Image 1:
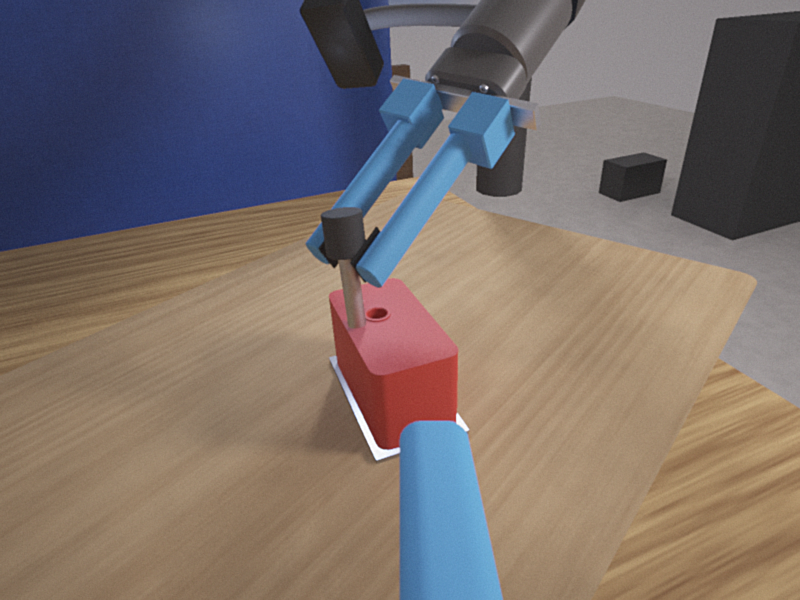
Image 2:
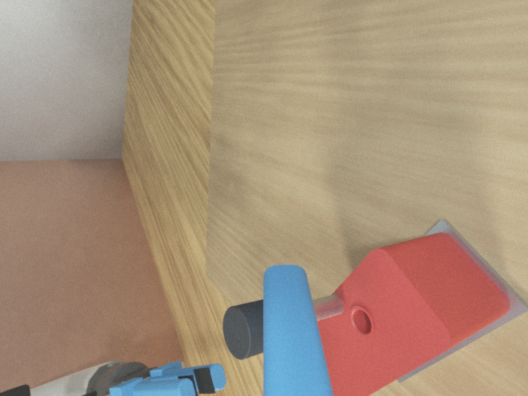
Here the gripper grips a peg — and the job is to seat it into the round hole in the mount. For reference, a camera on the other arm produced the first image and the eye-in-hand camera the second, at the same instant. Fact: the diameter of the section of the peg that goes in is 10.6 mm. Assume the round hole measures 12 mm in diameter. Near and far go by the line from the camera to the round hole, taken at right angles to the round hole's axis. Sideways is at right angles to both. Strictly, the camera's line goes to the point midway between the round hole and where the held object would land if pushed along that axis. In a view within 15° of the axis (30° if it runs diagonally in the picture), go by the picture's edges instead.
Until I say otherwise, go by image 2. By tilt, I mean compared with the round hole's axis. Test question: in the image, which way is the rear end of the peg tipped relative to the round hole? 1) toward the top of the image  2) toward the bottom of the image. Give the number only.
1

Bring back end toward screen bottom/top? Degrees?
Toward screen bottom, 2.2°

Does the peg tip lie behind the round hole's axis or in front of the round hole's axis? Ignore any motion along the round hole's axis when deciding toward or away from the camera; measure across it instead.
Behind

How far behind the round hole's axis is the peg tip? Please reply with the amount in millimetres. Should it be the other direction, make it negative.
11.2

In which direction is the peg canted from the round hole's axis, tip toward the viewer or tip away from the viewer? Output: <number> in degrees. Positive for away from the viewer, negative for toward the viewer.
7.1
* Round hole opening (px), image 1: (377, 313)
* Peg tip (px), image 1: (357, 324)
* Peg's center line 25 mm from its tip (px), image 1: (351, 284)
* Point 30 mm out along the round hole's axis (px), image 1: (373, 268)
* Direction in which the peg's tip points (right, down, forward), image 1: [0.09, 0.91, 0.40]
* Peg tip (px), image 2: (336, 304)
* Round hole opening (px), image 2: (361, 321)
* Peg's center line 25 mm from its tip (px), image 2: (303, 313)
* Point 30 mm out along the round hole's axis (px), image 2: (316, 340)
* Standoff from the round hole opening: 0.8 mm
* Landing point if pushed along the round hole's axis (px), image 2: (337, 303)
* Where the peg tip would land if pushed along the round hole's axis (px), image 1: (357, 325)

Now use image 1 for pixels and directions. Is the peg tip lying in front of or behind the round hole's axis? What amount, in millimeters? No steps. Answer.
11.6 mm in front

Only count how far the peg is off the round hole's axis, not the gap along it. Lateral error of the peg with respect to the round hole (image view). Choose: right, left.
Left
